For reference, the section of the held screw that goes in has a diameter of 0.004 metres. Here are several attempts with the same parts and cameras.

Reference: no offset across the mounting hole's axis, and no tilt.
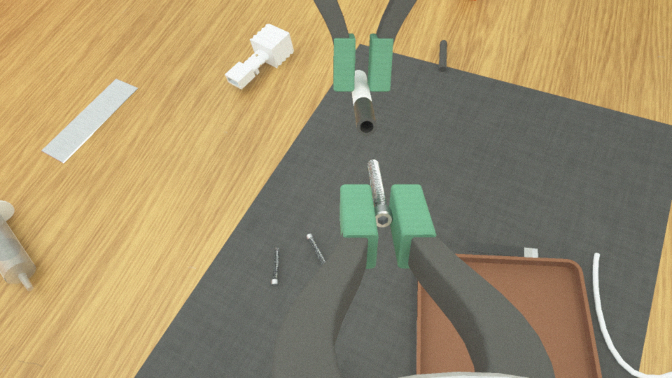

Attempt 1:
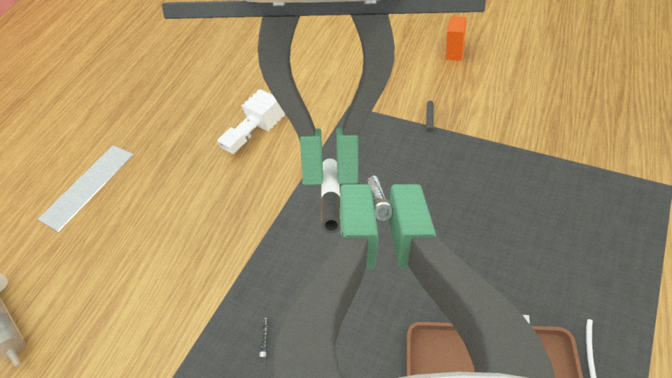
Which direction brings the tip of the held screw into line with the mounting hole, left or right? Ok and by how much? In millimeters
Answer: 17.6 mm left

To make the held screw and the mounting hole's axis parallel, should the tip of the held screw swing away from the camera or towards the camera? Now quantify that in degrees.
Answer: 12° towards

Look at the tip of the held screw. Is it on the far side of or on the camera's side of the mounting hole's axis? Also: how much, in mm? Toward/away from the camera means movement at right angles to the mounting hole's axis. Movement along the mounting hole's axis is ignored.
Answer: 25.8 mm to the camera's side
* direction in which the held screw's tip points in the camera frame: [-0.02, -0.31, 0.95]

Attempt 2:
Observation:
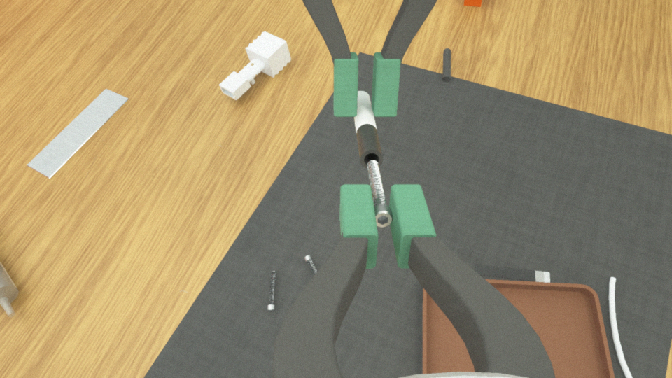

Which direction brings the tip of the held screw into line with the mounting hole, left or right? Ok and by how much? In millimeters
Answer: 0.1 mm left

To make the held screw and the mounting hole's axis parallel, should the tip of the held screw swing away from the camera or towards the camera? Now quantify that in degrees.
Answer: 0°

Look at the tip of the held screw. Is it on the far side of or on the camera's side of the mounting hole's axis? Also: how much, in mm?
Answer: 0.1 mm to the camera's side
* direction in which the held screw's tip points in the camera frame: [-0.03, -0.56, 0.83]

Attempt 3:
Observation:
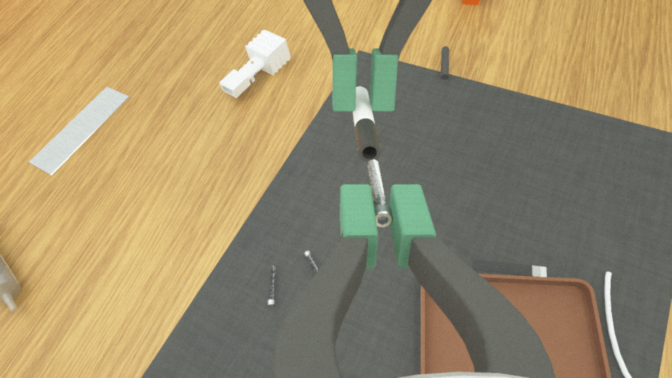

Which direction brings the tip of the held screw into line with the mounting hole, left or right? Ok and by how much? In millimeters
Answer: 0.5 mm left

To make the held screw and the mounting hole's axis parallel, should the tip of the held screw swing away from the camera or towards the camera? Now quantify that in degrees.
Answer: 0°

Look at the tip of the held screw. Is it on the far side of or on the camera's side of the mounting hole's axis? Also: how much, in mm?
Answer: 0.2 mm to the camera's side
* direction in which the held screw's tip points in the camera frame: [-0.03, -0.57, 0.82]

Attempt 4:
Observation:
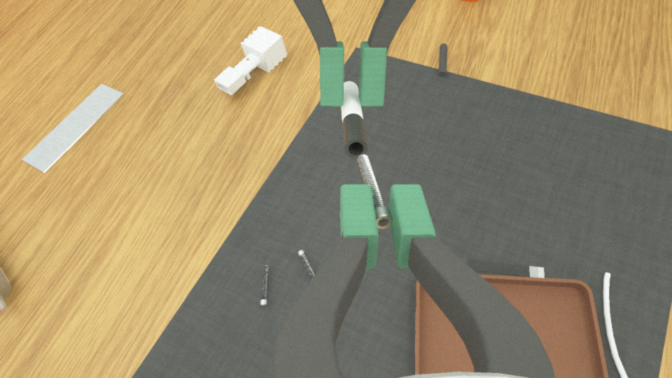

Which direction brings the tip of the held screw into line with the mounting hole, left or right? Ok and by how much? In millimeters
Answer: 2.0 mm left

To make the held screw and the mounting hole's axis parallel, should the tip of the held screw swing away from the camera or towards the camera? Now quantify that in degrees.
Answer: 7° away

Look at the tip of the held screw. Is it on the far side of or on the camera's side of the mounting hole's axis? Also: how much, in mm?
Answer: 1.7 mm to the far side
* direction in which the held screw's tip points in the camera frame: [-0.15, -0.65, 0.74]
